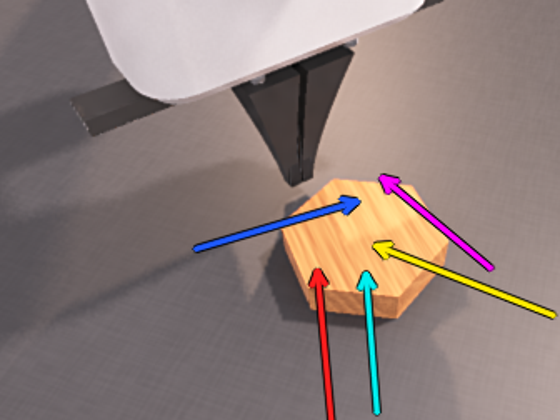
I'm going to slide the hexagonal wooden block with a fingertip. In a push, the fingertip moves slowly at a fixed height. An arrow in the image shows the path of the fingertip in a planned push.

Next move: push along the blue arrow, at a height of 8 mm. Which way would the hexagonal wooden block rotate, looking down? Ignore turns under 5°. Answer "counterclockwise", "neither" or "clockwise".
clockwise
